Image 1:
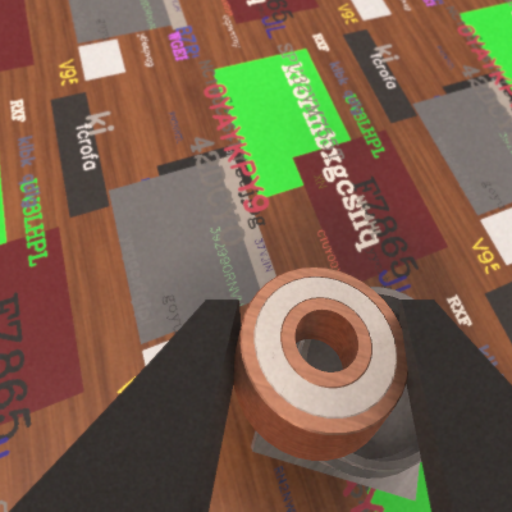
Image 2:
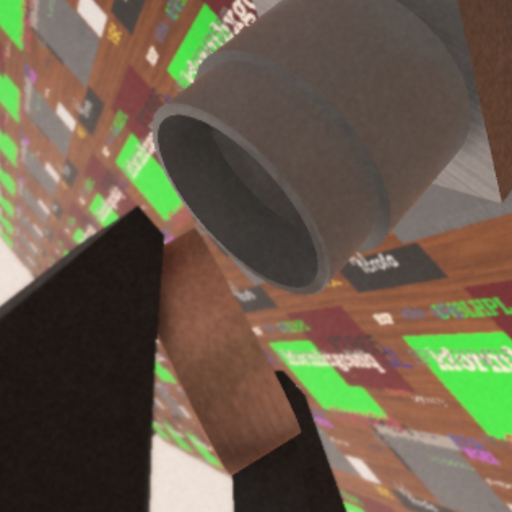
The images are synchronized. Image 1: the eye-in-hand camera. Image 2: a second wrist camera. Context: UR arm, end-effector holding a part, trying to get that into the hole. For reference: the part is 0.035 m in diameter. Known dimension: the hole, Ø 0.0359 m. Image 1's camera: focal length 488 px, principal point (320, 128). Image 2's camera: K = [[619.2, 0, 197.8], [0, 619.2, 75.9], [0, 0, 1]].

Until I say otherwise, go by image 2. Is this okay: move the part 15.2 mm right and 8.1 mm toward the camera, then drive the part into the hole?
No. That move goes the wrong way. Tilt the part's rear end 16 deg right and 15 deg toward the camera, pivoting on its leading end. Shift the part 15.2 mm left and 8.1 mm toward the camera. Then slide it straight in.
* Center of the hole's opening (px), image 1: (380, 370)
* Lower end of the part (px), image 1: (313, 368)
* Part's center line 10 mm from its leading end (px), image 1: (324, 344)
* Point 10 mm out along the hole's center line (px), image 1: (390, 366)
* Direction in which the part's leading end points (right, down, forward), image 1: [-0.23, 0.77, 0.59]
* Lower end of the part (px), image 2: (244, 324)
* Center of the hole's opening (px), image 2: (230, 202)
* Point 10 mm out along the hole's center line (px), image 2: (188, 242)
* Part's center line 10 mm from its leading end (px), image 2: (190, 355)
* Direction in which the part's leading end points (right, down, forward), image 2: [0.88, -0.44, 0.16]
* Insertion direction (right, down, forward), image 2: [0.70, -0.54, 0.46]
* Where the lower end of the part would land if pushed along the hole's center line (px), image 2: (282, 282)
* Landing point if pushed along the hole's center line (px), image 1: (308, 372)

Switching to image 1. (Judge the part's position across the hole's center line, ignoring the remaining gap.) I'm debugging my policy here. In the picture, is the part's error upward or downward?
Downward

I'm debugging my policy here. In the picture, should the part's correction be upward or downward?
Upward

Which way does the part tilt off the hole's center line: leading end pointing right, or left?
Left

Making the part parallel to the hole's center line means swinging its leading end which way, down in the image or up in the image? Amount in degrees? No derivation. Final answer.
Up, 20 deg

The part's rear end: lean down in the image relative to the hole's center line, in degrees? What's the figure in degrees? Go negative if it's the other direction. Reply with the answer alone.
-20
